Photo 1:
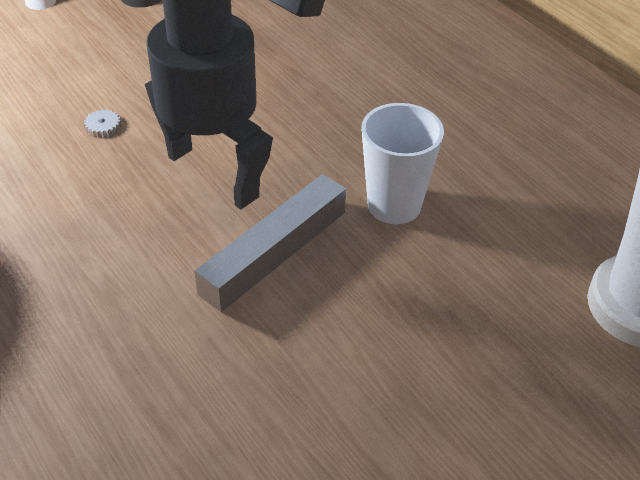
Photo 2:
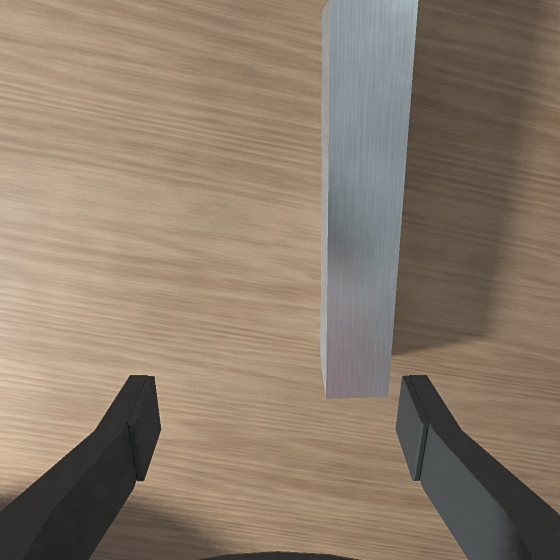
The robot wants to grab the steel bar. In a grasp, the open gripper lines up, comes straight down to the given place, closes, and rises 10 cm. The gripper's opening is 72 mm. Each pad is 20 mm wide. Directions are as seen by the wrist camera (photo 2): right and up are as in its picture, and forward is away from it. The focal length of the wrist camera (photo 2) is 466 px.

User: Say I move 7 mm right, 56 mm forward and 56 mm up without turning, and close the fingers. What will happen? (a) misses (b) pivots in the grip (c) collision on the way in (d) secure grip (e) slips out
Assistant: c
